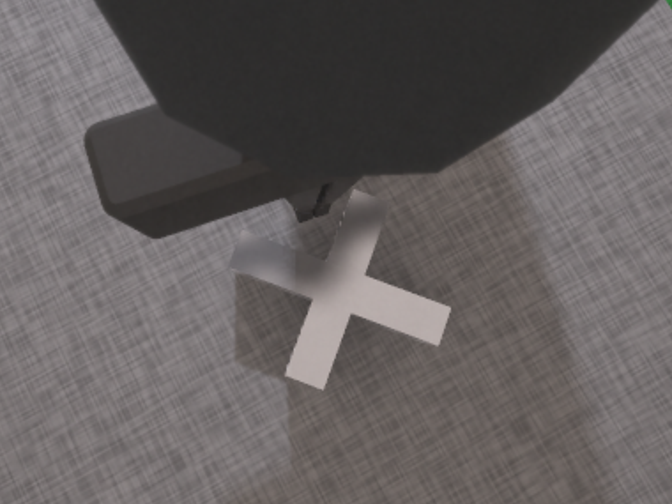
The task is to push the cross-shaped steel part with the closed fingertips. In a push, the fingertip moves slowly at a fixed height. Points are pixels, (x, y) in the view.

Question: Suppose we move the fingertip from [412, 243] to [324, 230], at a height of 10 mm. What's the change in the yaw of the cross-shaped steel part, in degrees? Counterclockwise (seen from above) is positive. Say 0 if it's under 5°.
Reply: 34

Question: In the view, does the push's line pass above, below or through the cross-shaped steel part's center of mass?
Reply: Above it

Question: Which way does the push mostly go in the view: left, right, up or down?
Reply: left
